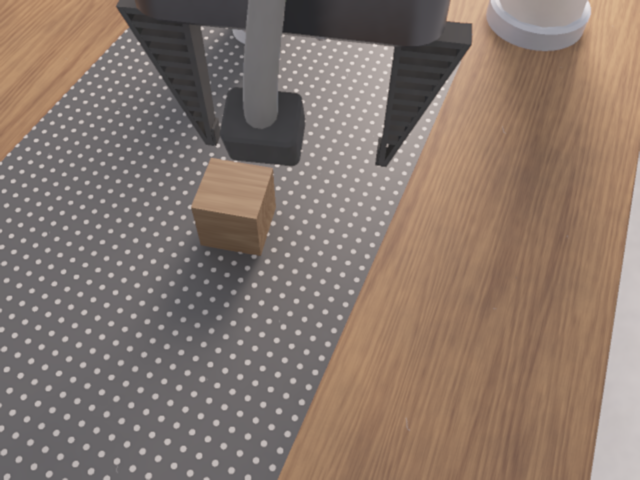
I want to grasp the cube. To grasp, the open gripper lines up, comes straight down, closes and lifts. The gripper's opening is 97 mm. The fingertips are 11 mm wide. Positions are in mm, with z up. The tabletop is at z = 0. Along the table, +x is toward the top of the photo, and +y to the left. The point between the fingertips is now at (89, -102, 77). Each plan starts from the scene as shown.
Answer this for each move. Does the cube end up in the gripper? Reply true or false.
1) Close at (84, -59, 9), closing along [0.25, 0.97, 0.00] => true
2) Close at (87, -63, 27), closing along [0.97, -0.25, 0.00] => true
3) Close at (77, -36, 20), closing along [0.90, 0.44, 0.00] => false
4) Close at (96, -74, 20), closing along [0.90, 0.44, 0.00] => false
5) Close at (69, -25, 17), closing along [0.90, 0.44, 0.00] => false
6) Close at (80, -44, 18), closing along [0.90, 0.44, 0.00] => false
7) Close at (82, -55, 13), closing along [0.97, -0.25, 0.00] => true
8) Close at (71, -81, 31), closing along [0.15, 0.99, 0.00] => true
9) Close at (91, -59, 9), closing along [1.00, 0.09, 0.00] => true
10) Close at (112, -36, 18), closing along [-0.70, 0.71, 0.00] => false
